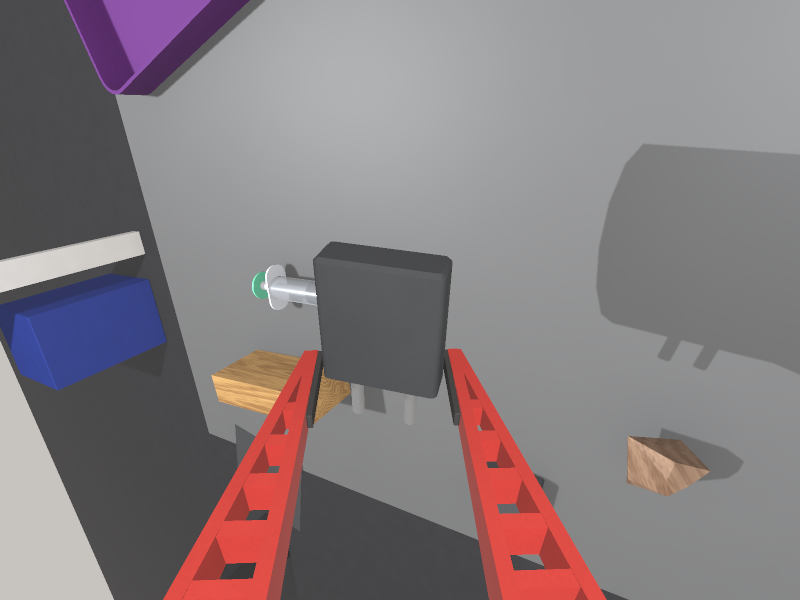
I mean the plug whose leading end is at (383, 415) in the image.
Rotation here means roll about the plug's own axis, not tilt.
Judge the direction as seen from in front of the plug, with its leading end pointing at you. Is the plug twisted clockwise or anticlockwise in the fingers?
anticlockwise
